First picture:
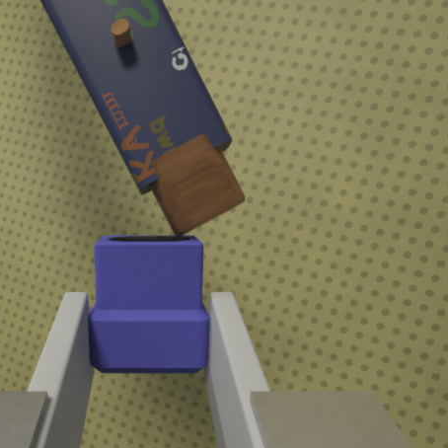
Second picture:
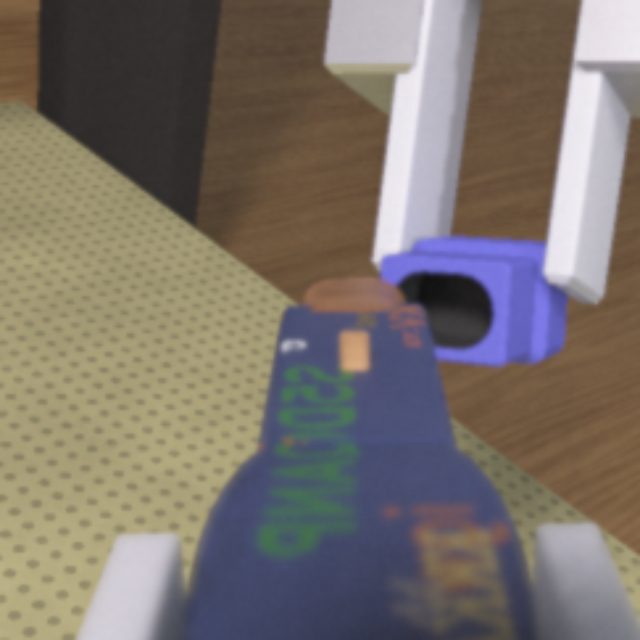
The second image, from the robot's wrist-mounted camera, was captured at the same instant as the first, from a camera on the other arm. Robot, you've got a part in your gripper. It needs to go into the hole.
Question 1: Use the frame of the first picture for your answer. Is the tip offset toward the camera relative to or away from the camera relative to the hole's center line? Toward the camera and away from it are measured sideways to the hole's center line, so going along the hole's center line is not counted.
Away
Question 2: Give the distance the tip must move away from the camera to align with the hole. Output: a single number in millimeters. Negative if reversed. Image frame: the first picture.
-1.4
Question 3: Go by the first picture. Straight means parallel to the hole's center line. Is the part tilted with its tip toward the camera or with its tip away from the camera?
It's tilted 8° with its tip toward the camera.
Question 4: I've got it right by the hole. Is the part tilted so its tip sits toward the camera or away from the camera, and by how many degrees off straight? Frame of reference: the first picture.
Tip toward the camera, 8°
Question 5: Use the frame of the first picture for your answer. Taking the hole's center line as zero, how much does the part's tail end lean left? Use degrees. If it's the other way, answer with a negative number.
28
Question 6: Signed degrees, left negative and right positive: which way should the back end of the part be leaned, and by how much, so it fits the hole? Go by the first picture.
+28°
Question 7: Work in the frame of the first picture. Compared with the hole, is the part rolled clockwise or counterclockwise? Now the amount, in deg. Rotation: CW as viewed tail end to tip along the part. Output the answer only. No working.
0 deg
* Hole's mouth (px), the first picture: [149, 238]
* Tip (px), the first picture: [210, 219]
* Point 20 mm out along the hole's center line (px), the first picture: [149, 122]
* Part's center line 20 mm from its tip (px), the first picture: [160, 120]
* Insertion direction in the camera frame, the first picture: [0.00, 0.97, 0.24]
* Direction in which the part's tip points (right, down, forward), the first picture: [0.46, 0.88, 0.05]
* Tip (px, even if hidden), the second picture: [353, 310]
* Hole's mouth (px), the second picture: [440, 310]
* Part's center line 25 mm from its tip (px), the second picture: [355, 372]
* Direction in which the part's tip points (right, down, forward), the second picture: [-0.04, -0.46, 0.88]
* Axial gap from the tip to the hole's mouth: 3.5 mm
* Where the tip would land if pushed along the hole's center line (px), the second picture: [365, 308]
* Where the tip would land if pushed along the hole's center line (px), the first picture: [210, 238]
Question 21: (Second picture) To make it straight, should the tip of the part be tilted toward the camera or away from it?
The tip should be tilted 25° toward the camera.
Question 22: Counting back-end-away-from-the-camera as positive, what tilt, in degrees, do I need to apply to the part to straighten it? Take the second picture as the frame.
25 degrees
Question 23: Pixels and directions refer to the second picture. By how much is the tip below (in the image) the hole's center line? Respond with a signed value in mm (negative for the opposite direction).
-2.6
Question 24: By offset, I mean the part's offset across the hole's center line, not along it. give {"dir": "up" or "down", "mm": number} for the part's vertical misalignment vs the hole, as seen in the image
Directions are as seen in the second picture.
{"dir": "up", "mm": 2.6}
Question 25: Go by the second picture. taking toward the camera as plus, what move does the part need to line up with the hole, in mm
+11.1 mm
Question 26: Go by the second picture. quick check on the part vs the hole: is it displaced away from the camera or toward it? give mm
away from the camera, 11.1 mm
